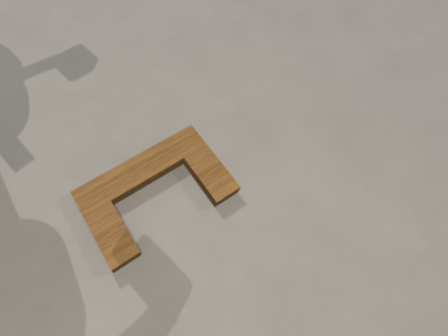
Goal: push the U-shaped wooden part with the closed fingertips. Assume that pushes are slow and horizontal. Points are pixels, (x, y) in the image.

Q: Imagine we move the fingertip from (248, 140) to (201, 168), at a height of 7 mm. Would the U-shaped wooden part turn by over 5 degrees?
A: No
